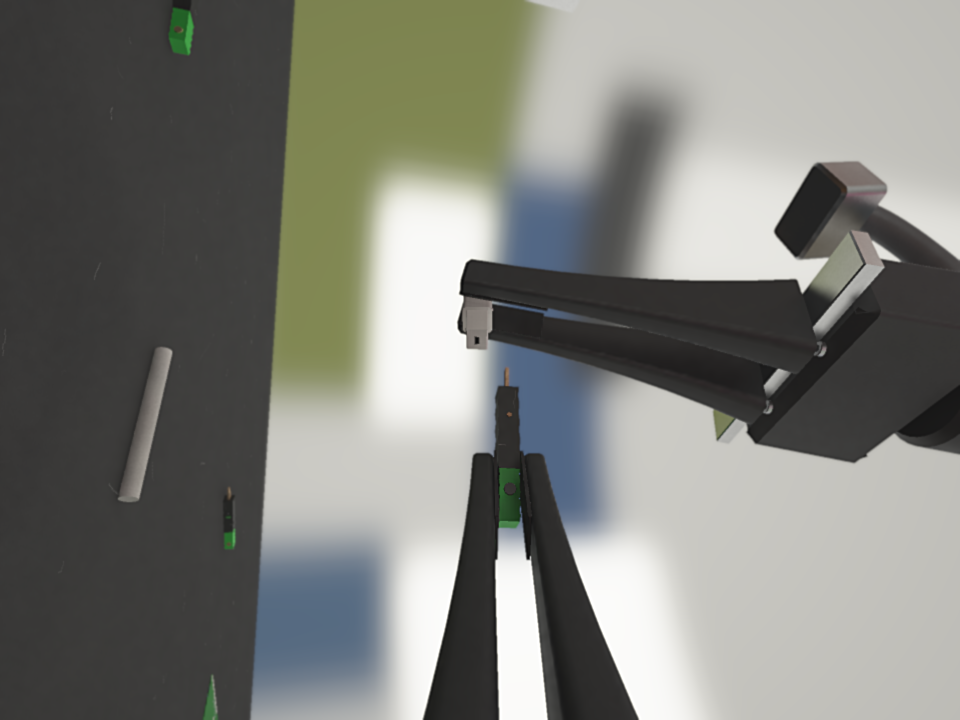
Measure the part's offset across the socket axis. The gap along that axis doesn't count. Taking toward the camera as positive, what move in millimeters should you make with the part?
3.9 mm
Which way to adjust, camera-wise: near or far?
Near.
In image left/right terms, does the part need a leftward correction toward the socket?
Yes
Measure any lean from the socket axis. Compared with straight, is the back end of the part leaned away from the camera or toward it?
Away from the camera
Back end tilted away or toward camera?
away
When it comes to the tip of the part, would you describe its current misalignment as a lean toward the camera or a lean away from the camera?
Toward
